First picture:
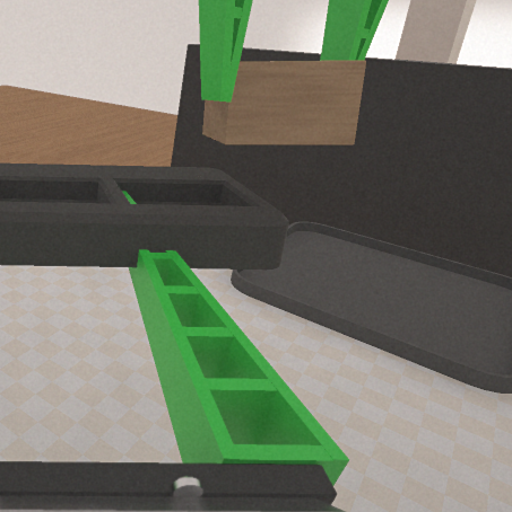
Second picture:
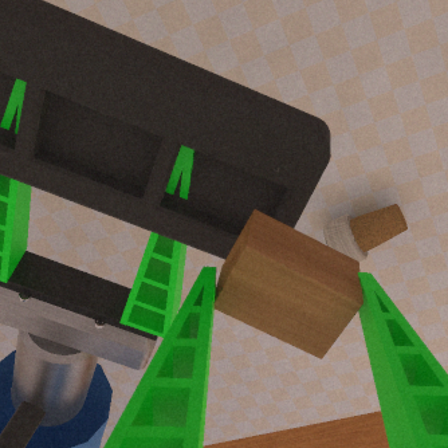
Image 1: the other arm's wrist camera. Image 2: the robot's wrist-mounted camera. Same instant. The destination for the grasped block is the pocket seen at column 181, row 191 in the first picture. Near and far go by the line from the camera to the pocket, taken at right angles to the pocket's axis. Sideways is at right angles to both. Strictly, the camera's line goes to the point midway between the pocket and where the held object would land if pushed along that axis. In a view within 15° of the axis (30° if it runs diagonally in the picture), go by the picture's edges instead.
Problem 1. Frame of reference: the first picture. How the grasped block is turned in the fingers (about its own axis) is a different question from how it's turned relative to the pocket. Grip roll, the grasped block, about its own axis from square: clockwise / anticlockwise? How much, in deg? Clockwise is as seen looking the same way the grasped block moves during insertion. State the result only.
clockwise, 24 degrees
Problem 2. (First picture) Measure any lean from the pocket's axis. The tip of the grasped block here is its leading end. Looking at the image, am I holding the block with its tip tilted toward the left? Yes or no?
No
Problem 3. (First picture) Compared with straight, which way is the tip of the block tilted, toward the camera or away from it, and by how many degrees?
Toward the camera, 3°
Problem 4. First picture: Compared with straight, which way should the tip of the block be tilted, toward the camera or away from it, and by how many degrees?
Away from the camera, 3°
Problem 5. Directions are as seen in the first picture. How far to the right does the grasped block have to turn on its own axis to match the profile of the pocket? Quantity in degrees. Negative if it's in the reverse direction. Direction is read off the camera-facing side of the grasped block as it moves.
+5
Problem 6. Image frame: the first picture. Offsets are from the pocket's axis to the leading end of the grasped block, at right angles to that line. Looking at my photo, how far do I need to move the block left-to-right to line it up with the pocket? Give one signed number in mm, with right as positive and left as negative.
-24.4 mm
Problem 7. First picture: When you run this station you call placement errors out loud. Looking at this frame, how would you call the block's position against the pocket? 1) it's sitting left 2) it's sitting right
2
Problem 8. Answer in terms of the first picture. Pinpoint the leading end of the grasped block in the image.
[272, 139]
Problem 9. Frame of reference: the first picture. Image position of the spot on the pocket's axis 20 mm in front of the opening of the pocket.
[189, 131]
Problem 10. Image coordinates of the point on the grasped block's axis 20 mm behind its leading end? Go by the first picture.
[279, 74]
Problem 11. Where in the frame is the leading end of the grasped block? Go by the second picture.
[289, 263]
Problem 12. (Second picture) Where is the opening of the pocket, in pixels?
[223, 199]
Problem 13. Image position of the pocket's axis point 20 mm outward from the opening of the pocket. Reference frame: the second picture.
[214, 231]
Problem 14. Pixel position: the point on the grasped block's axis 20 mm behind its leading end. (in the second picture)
[286, 298]
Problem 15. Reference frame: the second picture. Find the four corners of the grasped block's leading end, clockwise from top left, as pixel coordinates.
[254, 208], [359, 261], [321, 313], [222, 265]
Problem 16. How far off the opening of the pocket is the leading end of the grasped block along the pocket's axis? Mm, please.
18.5 mm
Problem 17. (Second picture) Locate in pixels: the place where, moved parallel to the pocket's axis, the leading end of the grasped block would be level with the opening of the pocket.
[292, 232]
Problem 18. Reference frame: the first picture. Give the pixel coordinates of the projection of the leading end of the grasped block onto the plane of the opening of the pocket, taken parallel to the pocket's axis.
[262, 194]
